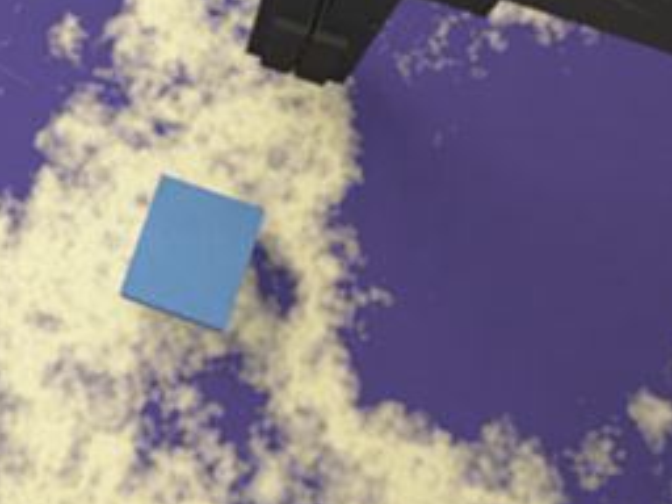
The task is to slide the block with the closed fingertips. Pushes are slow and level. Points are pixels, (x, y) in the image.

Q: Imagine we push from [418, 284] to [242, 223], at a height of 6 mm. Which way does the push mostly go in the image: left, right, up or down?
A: left

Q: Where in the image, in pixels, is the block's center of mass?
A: [191, 254]

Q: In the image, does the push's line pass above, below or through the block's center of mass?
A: Above it

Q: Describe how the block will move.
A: It slides, and turns counterclockwise by about 25° (seen from above).
